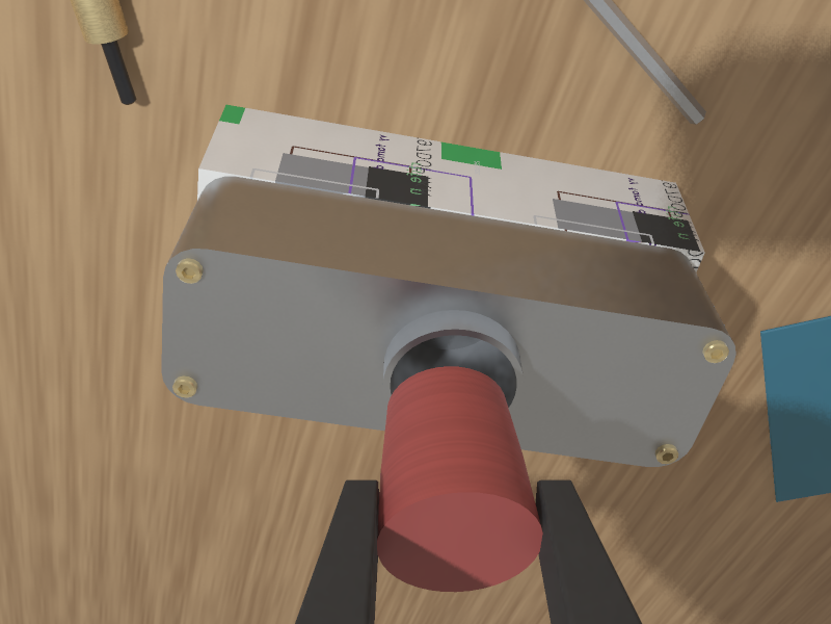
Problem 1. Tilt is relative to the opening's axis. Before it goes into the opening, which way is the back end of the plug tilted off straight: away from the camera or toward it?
The back end is tilted 5.6° away from the camera.

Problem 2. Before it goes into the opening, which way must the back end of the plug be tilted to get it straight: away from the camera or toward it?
The back end must be tilted 5.6° toward the camera.

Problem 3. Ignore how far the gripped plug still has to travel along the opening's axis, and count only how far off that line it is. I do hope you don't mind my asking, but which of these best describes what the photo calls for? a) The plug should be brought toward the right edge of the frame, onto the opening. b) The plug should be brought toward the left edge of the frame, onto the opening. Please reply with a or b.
a

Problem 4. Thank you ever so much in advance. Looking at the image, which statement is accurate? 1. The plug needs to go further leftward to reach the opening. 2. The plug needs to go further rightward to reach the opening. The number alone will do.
2

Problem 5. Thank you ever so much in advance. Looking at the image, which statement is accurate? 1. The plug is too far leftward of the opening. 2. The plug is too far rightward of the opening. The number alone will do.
1

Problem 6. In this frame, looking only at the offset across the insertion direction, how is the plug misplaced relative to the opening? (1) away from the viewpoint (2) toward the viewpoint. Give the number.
2

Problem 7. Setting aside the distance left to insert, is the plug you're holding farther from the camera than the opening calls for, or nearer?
Nearer

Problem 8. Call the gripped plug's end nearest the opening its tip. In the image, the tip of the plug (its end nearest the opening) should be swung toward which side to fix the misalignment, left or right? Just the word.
right

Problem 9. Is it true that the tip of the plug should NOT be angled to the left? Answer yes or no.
yes

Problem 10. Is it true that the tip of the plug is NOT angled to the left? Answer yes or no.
no
